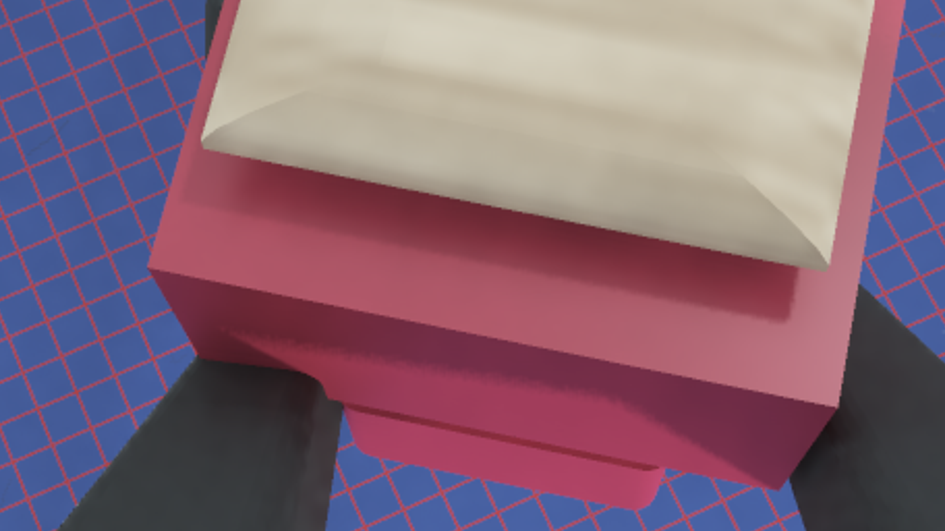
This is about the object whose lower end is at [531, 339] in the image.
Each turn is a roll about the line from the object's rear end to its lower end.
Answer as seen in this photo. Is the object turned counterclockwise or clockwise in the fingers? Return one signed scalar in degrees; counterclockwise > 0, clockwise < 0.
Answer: -13.4
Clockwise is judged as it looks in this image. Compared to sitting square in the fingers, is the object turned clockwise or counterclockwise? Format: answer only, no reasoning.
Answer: clockwise
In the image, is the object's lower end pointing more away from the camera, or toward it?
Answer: away
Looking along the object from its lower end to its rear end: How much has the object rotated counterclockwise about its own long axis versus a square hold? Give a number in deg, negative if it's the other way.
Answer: 13.4
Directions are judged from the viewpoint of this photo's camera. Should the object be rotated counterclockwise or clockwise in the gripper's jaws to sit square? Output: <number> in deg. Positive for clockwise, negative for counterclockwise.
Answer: -13.4
